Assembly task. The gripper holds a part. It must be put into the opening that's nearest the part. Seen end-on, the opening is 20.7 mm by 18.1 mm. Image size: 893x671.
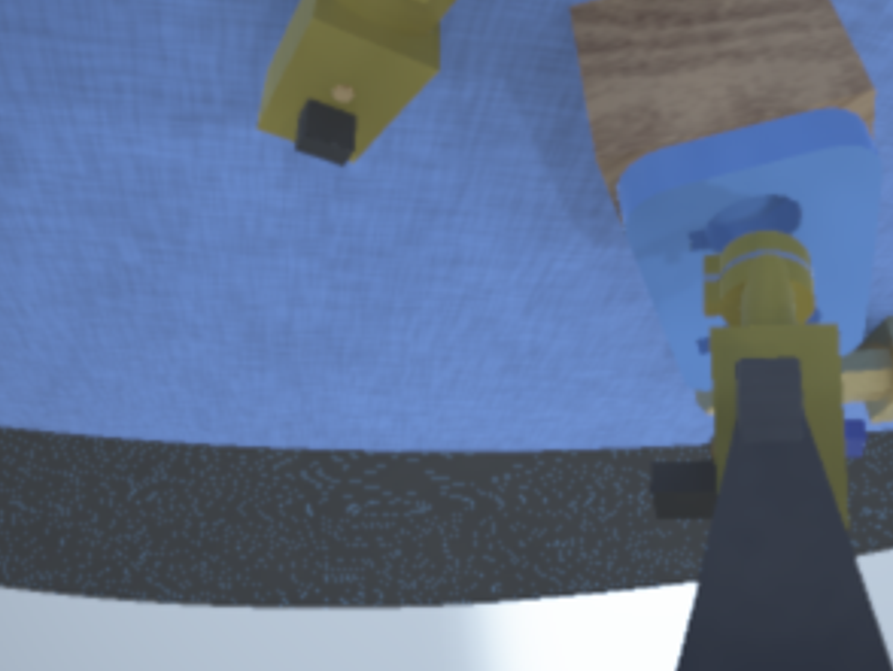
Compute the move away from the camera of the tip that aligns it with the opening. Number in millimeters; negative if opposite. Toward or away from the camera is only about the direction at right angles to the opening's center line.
1.3
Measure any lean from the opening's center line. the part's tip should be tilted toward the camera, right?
yes
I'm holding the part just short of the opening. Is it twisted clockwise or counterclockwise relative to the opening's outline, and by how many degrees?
Clockwise, 6.0 degrees.
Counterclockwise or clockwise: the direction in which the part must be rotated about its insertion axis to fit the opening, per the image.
counterclockwise
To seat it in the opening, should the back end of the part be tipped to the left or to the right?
right
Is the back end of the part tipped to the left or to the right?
left
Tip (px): (764, 260)
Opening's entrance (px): (753, 226)
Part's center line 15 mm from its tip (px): (769, 331)
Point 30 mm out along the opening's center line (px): (799, 378)
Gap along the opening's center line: 7.9 mm
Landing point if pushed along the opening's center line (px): (752, 223)
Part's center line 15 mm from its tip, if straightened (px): (787, 336)
